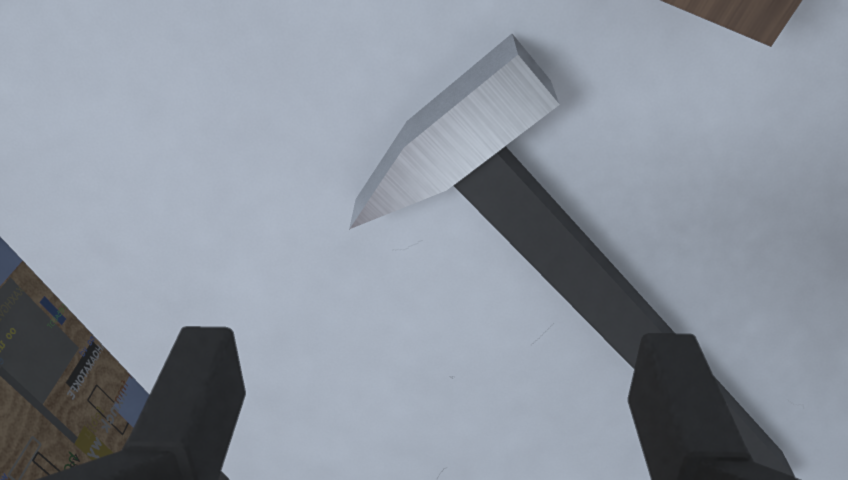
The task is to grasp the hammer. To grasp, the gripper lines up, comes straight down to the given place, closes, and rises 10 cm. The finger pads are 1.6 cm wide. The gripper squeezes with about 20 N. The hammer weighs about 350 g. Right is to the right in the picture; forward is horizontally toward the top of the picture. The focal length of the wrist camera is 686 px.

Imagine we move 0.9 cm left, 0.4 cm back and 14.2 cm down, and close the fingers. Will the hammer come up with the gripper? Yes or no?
No
